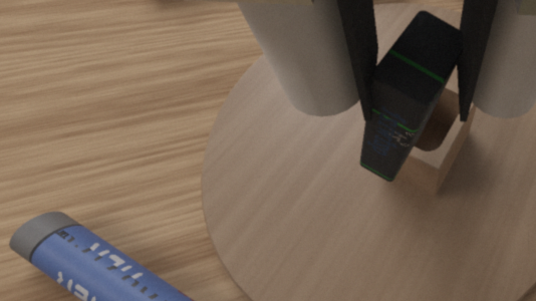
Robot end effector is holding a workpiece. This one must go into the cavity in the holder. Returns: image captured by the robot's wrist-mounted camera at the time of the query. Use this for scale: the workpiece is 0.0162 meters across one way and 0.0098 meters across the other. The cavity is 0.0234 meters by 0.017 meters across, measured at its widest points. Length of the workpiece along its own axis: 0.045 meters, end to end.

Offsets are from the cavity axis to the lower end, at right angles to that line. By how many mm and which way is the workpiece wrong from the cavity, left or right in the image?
10.4 mm left

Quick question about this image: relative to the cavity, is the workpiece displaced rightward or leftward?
It's displaced leftward.

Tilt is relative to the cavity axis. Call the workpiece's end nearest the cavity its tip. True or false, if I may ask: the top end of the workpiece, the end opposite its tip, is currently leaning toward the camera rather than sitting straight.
True

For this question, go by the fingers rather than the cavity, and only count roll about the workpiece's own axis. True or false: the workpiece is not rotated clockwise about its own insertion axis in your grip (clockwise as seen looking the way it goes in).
False

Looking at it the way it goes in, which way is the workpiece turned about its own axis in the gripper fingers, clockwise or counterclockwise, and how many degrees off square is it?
28° clockwise

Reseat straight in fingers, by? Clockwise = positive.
-28°

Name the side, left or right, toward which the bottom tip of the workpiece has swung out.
left

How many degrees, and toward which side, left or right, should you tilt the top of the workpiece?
9 degrees, left

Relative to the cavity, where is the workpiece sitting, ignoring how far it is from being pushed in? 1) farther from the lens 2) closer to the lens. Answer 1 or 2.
2
